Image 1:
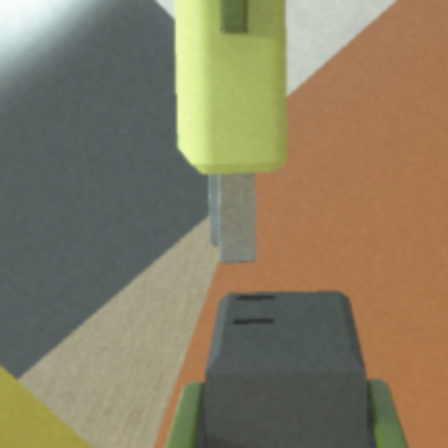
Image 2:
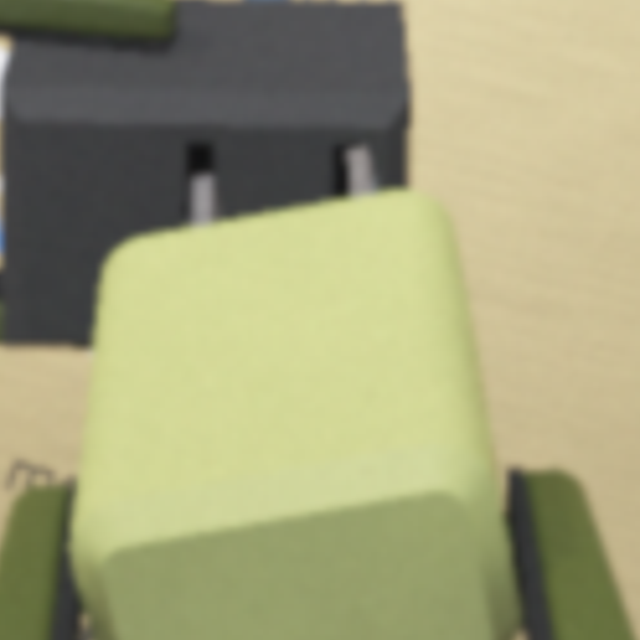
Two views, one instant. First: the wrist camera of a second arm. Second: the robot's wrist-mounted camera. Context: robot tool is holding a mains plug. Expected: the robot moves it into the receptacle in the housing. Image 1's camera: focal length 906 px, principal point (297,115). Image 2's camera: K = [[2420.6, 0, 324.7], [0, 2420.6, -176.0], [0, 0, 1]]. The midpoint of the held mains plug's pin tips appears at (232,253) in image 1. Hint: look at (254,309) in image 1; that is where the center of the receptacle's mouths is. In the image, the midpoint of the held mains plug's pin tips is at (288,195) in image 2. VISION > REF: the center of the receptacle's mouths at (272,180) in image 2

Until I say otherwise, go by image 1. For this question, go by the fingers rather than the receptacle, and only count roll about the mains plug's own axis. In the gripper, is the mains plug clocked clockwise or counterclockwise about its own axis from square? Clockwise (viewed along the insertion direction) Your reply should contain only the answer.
Counterclockwise
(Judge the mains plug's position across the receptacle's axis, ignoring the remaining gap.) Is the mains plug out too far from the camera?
Yes
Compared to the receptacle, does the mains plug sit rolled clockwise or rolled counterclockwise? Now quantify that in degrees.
12° counterclockwise
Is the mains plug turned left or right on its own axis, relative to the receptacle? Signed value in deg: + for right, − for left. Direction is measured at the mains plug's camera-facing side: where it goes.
12
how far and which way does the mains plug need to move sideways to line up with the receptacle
3.9 mm right
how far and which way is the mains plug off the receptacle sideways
3.9 mm left
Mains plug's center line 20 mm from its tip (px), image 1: (230,145)
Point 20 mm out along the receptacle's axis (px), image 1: (253,202)
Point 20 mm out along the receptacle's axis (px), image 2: (268,299)
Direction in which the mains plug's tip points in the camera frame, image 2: [-0.03, -0.33, 0.94]
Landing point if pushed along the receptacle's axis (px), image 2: (289,138)
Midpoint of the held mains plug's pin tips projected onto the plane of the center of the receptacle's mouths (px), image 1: (233,306)
